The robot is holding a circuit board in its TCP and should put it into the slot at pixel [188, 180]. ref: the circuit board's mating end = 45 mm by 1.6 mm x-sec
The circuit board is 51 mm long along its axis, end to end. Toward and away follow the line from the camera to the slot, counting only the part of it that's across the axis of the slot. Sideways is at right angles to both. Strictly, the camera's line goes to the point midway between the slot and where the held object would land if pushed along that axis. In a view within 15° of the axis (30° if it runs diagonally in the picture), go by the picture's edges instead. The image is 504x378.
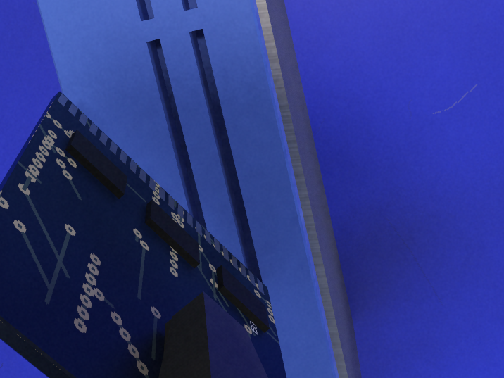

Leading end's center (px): (165, 197)
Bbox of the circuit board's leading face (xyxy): [54, 92, 265, 291]
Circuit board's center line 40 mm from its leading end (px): (156, 368)
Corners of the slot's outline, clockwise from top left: (146, 41), (159, 38), (226, 310), (214, 312)
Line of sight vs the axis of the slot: 19°
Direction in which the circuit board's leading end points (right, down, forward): [-0.02, -0.33, 0.94]
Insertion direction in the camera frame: [0.14, -0.21, 0.97]
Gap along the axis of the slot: 5.7 mm
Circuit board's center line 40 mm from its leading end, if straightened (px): (89, 324)
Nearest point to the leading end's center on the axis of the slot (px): (182, 191)
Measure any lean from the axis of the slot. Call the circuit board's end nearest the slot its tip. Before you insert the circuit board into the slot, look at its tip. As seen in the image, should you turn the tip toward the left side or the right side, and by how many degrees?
The right side, 11 degrees
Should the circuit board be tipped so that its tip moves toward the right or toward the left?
Its tip should move toward the right.
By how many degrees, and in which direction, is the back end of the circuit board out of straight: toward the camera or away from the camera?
2°, away from the camera
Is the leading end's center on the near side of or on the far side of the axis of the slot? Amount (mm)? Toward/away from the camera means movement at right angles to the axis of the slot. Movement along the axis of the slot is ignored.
Far side, 2.1 mm
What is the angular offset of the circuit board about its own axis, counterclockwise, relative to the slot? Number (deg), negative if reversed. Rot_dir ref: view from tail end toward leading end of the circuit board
+29
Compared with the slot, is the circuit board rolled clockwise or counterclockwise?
Counterclockwise
